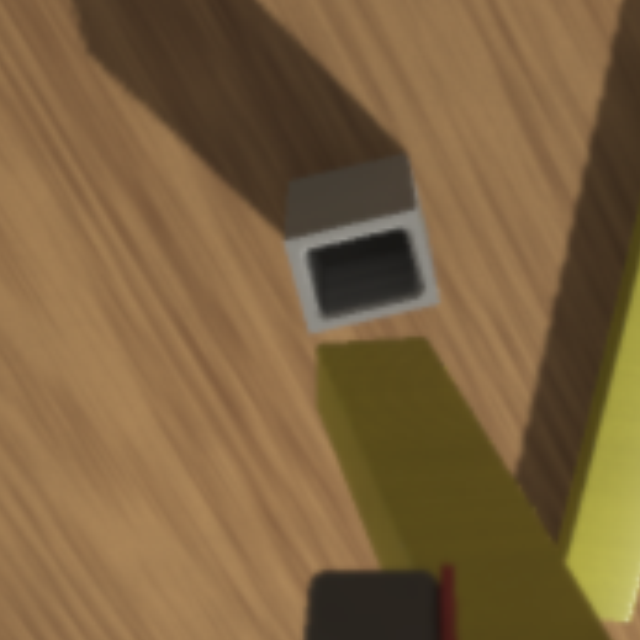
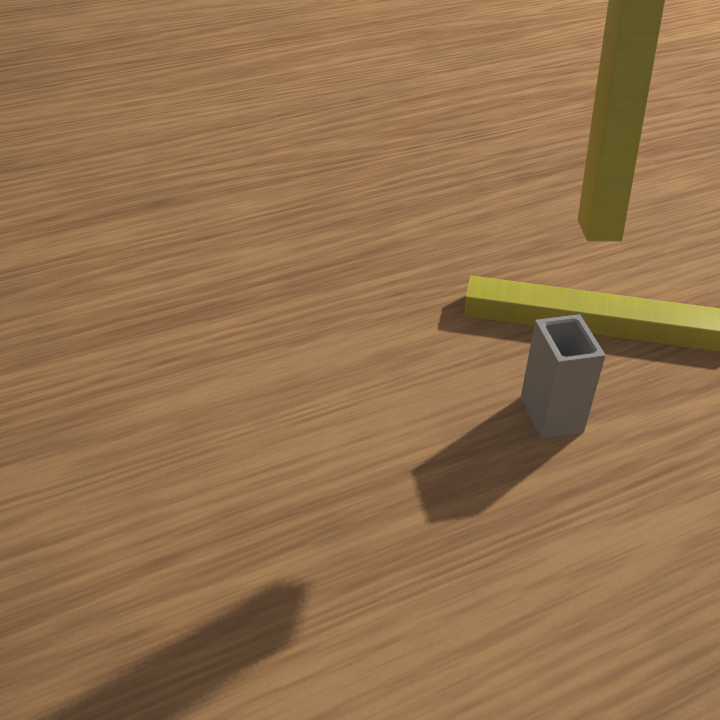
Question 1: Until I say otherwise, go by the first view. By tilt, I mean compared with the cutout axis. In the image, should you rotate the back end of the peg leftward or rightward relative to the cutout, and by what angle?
Leftward, 8°

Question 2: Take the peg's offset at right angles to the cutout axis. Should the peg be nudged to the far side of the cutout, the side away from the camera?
No

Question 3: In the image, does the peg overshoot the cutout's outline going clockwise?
Yes.
